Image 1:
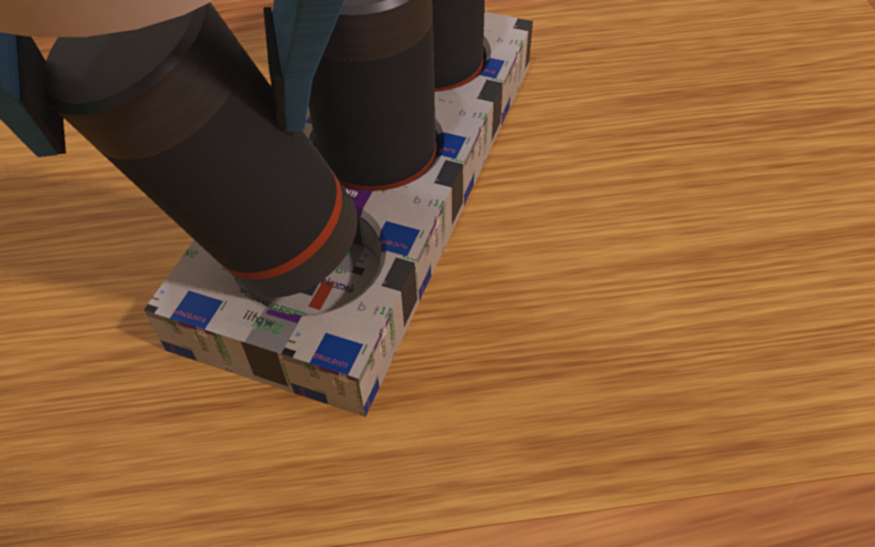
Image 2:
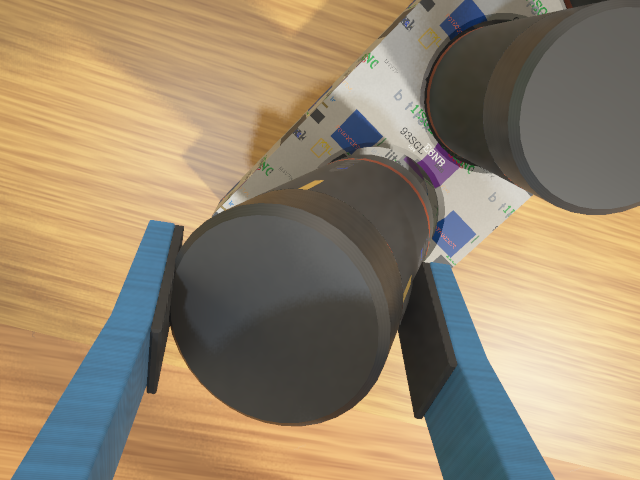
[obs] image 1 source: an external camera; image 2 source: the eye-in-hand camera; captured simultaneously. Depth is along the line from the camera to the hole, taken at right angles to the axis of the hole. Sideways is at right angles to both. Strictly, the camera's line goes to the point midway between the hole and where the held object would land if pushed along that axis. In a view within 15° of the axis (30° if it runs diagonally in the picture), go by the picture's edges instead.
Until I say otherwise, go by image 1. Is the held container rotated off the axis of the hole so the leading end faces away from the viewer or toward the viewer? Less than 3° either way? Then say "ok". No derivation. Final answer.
ok

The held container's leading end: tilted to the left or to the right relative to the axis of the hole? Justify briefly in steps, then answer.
Leading end at (296, 239)
50 mm back along its center line: (220, 153)
If it were straight, that would be at (270, 134)
The difference has a component of 53.7 px to the left
At about 3.31 px/mm, that's 53.7 / 3.31 = 16.2 mm
Its tail end leans asin(16.2 / 50) = 19° that way, so its leading end points to the right
Final answer: right

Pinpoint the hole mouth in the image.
(309, 252)

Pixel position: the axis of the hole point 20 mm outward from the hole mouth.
(301, 216)

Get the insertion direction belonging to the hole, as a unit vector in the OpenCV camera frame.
[0.02, 0.61, 0.79]

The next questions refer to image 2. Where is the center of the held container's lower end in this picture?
(365, 221)

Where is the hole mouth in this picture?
(371, 216)

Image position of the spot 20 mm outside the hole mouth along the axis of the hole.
(379, 231)

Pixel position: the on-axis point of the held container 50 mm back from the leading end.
(330, 258)

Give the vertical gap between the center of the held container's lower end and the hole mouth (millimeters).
8.6 mm

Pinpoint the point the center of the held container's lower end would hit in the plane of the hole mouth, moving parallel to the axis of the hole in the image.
(363, 215)

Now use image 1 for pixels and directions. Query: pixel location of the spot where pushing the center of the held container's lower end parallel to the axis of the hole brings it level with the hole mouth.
(300, 254)

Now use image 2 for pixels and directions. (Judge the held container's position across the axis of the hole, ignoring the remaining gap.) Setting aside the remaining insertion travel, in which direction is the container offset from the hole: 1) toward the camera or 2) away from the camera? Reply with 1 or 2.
1

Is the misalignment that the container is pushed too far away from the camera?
No
